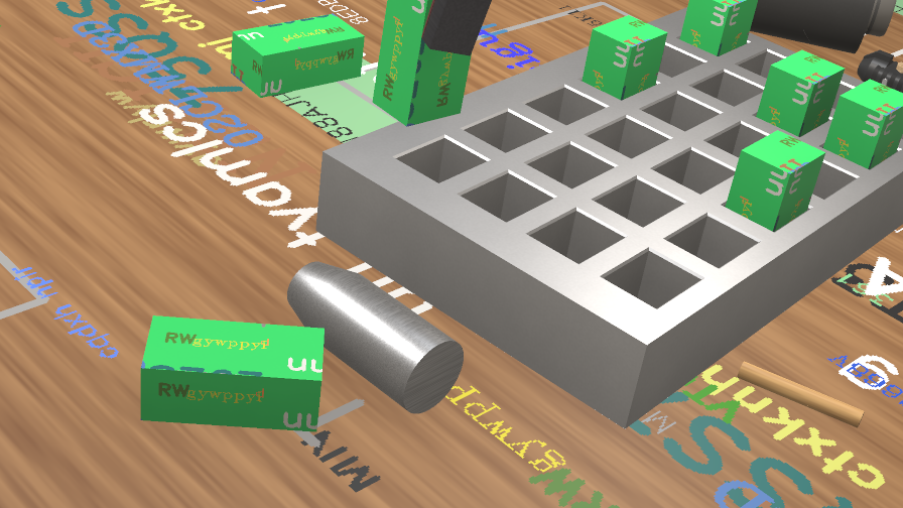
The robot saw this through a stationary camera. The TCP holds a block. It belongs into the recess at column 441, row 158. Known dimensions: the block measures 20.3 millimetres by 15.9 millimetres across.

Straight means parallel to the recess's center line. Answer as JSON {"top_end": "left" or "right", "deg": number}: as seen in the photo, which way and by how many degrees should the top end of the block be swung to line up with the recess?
{"top_end": "left", "deg": 2}
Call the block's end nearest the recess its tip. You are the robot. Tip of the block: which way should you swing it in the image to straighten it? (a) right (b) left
a
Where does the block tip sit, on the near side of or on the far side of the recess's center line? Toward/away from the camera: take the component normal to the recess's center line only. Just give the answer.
far side
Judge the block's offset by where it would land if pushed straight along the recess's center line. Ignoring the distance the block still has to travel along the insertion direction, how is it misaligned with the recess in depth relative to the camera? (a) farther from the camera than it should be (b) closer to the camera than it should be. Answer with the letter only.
a
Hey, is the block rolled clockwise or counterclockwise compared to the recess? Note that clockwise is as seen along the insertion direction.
clockwise
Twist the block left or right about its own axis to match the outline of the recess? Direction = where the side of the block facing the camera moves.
right
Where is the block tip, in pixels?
[416, 107]
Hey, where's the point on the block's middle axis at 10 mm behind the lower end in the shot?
[421, 76]
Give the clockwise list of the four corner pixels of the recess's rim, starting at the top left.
[395, 156], [445, 135], [487, 159], [438, 181]
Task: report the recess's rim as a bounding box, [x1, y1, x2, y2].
[395, 135, 487, 181]
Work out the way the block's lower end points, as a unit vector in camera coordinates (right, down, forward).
[-0.16, 0.83, 0.54]
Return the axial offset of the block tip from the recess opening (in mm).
10.0
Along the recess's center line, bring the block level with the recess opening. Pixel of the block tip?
[412, 138]
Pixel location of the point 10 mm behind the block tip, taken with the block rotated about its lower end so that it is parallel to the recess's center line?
[420, 76]
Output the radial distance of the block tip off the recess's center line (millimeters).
13.3
